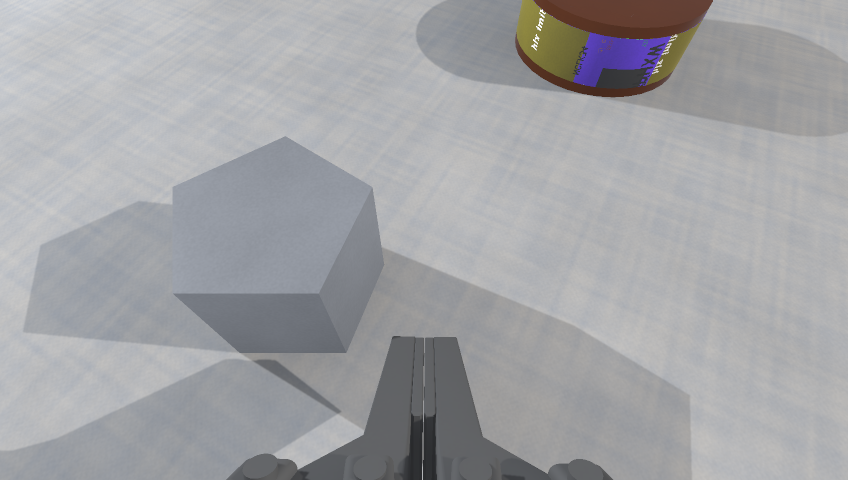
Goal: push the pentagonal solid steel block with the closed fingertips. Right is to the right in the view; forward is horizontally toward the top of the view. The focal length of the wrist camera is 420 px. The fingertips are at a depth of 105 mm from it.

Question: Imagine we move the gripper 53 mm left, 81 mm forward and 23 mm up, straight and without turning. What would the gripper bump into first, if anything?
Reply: The pentagonal solid steel block

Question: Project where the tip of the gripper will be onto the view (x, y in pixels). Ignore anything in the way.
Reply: (254, 85)

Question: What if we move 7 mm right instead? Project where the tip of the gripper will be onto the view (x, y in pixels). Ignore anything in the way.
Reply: (450, 372)

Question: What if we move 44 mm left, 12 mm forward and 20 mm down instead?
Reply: (277, 351)

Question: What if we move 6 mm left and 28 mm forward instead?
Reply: (403, 272)
